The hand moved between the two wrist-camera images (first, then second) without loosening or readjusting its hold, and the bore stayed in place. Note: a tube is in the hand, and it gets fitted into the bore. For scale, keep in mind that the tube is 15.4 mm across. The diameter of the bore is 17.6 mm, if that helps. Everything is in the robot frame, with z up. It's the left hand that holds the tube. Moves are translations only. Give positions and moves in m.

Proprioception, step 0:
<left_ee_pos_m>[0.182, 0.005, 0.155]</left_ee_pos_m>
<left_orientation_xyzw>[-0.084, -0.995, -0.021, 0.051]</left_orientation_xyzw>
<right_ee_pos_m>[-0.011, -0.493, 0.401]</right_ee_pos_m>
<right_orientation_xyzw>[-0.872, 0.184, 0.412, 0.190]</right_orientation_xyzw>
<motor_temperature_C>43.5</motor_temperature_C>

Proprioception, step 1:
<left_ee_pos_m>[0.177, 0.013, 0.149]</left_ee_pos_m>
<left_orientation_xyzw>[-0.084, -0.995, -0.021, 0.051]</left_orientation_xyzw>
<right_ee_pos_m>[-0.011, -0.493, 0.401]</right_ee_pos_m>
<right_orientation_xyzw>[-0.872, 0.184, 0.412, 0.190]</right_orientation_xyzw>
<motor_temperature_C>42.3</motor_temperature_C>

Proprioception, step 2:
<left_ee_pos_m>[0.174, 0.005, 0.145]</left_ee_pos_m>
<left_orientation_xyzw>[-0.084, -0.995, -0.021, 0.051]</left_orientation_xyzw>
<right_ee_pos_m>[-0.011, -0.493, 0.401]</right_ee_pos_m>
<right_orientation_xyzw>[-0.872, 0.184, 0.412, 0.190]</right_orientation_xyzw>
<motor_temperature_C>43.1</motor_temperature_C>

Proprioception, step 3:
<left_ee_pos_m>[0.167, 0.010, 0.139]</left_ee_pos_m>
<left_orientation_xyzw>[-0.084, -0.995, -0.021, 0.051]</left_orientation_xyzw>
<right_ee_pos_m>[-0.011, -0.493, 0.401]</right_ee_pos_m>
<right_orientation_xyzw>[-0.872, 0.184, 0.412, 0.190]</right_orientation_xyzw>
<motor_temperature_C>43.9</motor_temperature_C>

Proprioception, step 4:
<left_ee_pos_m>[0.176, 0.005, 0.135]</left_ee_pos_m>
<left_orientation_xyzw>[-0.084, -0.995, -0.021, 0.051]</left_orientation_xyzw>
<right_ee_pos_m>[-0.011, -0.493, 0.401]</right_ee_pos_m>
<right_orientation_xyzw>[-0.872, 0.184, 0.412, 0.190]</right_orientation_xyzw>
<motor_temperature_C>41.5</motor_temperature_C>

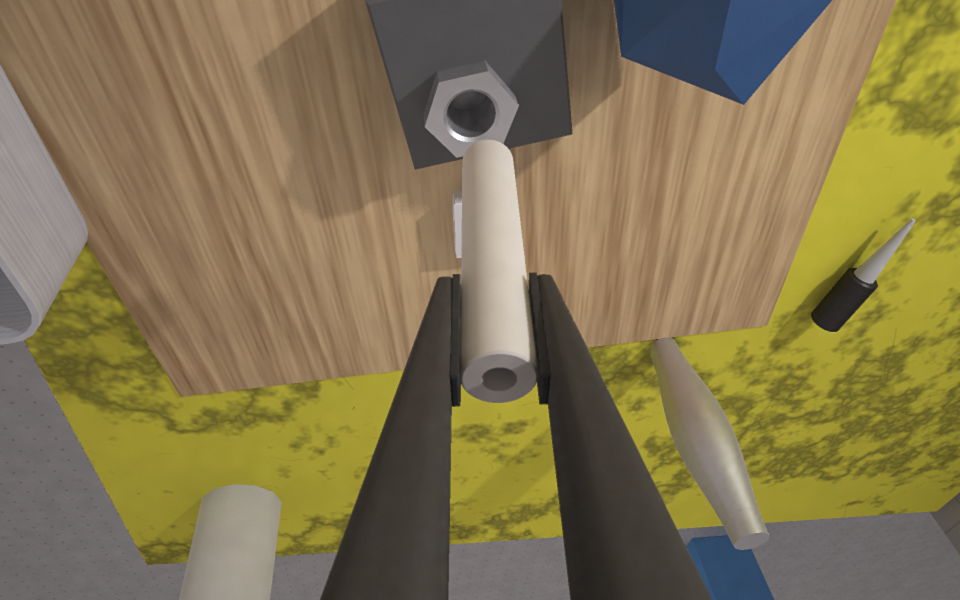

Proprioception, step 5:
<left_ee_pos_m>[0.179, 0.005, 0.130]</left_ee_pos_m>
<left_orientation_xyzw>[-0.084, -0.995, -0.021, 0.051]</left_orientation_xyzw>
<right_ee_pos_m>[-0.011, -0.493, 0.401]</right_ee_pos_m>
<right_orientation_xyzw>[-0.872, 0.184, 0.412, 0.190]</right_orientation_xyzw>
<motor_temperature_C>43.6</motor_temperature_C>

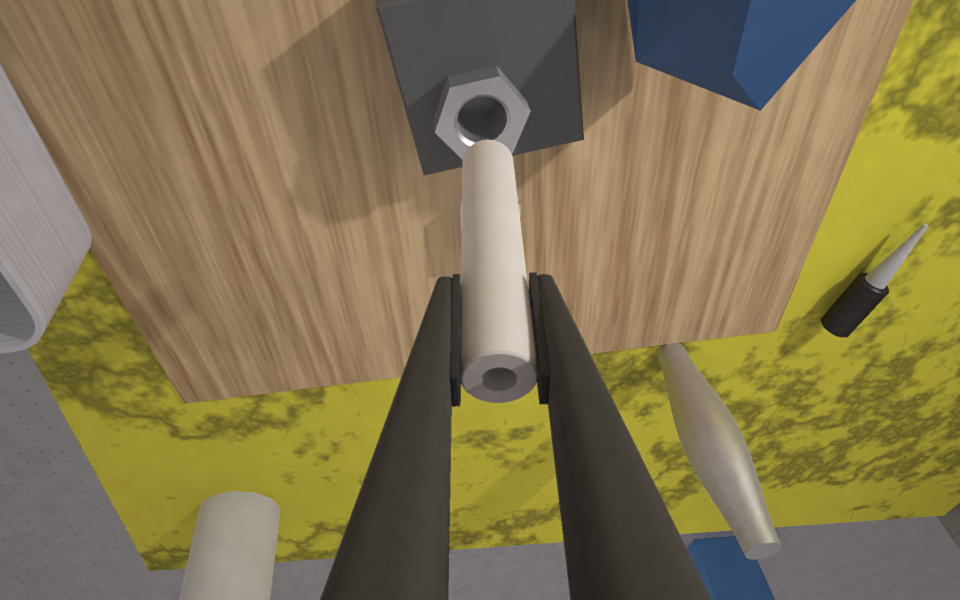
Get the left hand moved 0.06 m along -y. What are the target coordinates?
[0.179, -0.055, 0.130]
